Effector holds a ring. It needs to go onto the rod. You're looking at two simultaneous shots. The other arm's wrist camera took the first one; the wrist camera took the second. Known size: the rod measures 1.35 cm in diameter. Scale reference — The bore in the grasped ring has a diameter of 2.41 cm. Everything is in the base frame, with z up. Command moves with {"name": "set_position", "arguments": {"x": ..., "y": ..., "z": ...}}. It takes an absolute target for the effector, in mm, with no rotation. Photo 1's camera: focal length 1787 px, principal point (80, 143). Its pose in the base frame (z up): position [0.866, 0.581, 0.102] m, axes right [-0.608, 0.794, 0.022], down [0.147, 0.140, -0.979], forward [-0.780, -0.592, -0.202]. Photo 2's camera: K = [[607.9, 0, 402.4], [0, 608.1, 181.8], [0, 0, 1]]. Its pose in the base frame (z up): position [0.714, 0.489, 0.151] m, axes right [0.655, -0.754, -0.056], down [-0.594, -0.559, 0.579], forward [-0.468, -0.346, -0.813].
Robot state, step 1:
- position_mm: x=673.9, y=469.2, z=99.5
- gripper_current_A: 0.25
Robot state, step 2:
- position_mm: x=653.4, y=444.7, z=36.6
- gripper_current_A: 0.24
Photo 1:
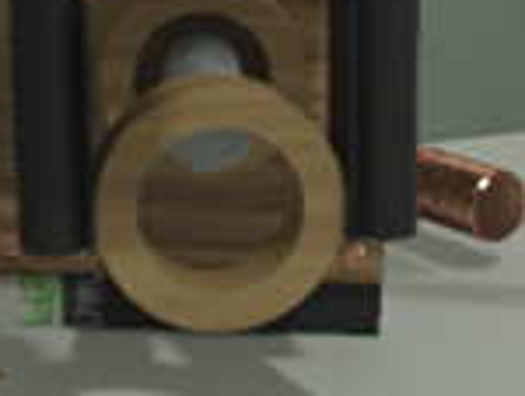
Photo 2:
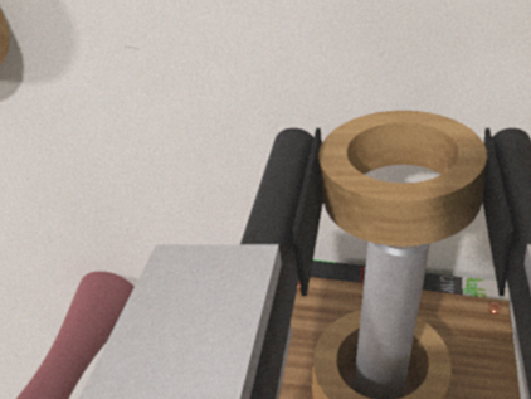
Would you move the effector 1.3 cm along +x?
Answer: {"name": "set_position", "arguments": {"x": 666.4, "y": 444.7, "z": 36.6}}
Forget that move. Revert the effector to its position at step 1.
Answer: {"name": "set_position", "arguments": {"x": 673.9, "y": 469.2, "z": 99.5}}
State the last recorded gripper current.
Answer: 0.24 A
